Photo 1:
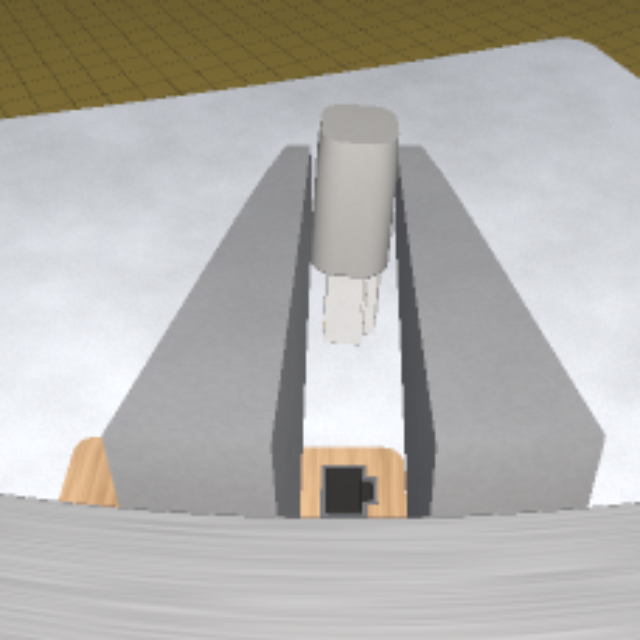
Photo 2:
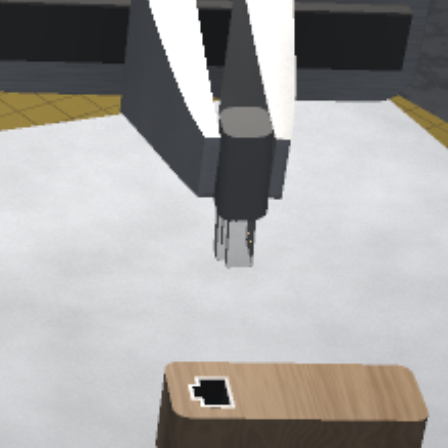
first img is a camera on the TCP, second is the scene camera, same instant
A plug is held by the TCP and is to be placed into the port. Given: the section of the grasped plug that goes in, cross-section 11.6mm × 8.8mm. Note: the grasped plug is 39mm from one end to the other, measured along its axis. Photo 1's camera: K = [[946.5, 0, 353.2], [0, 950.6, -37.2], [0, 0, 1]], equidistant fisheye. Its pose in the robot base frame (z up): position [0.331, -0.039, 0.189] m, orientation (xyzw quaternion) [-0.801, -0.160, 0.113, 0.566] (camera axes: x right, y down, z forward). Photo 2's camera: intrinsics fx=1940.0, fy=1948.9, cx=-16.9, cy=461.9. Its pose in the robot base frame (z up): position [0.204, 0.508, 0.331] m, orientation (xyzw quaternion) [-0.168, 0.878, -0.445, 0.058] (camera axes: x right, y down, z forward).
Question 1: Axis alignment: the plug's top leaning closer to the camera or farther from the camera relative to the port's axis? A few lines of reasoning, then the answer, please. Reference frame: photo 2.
If it were straight, the plug would be seen about 60° from end-on
It's seen about 55° from end-on
Its top leans 60 - 55 = 5° closer to the camera, so its tip points farther from the camera
Final answer: closer

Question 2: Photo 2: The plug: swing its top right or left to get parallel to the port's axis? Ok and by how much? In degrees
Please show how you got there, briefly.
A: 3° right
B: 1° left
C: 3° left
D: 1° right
Tip at [236, 254]
30 mm back along its center line: [243, 154]
If it were straight, that would be at [251, 149]
The difference has a component of 6.9 px left
At about 4.07 px/mm, that's 6.9 / 4.07 = 1.7 mm
Its top leans asin(1.7 / 30) = 3° that way, so its tip points right
Final answer: A

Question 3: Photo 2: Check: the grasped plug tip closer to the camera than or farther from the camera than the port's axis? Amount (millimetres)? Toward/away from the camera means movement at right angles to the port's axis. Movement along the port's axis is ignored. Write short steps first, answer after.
Photo 2: tip at [236, 254], port at [214, 392]
Photo 1: tip at [342, 324], port at [343, 490]
Let g be the gap along the axis, d the offset away from photo 2's camera, and s the offset to the right in photo 2
s ≈ 0.4 mm
In photo 2 it looks 35.6 mm out along the axis: 0.83 g + 0.56 d = 35.6
In photo 1 it looks 29.3 mm out along the axis: 0.62 g - 0.76 d + 0.18 s = 29.3
Solving: g = 44.4 mm, d = -2.2 mm
Final answer: 2.2 mm closer

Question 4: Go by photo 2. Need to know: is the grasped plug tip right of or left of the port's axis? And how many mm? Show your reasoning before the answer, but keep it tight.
Tip at [236, 254], port at [214, 392]
Gap along the axis ≈ 44.3 mm
Pushed straight in, it lands at [215, 396]
Its miss has a component of 1.5 px right
Scale that way ≈ 3.71 px/mm
Offset = 1.5 / 3.71 = 0.4 mm
Final answer: 0.4 mm right
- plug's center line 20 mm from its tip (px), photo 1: [350, 228]
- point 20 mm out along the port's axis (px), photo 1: [343, 426]
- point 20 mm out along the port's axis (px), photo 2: [223, 330]
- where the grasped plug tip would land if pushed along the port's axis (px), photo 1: [344, 483]

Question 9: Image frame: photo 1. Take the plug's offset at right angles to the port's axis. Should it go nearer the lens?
Yes
